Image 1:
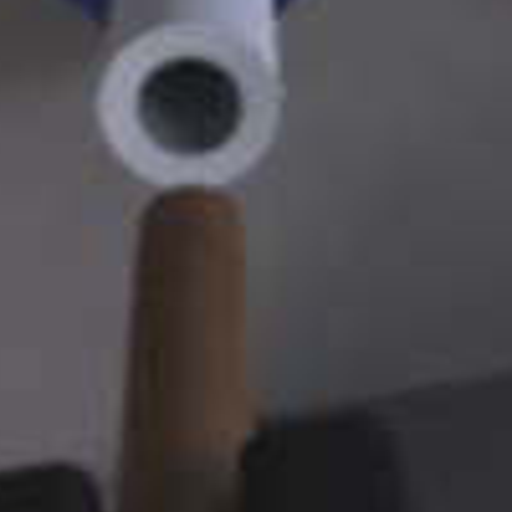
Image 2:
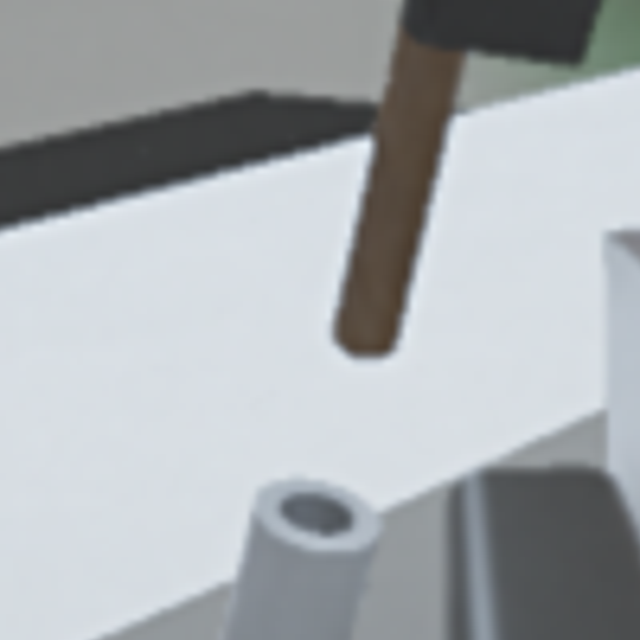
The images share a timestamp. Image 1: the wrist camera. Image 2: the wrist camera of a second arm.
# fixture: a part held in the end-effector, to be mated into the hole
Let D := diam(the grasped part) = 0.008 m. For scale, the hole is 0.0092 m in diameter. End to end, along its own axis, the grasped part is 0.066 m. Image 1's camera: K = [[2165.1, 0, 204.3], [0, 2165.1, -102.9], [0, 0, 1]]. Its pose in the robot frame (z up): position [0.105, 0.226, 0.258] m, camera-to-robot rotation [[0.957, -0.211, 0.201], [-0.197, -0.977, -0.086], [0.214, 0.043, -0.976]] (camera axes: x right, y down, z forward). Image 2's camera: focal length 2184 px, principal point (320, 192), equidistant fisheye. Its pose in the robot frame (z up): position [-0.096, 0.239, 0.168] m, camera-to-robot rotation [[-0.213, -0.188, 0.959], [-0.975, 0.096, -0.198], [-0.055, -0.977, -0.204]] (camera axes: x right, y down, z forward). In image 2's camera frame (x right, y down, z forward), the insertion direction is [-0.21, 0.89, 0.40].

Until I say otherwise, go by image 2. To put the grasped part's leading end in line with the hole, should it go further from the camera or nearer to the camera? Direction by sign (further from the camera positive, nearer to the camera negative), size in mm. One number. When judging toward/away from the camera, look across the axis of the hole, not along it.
0
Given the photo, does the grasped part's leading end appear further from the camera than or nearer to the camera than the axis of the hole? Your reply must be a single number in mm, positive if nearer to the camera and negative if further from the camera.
0
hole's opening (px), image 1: (189, 107)
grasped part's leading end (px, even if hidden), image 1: (191, 226)
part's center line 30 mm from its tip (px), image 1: (185, 436)
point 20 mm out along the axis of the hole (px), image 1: (187, 210)
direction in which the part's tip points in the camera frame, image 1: [0.01, -0.29, 0.96]
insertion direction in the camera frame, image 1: [0.00, -0.30, 0.95]
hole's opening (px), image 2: (317, 513)
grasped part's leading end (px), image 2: (361, 350)
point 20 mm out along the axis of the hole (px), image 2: (354, 365)
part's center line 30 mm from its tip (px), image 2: (418, 103)
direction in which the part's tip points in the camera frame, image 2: [-0.19, 0.89, 0.40]
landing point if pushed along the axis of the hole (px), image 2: (320, 512)
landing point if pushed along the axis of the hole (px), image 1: (193, 111)
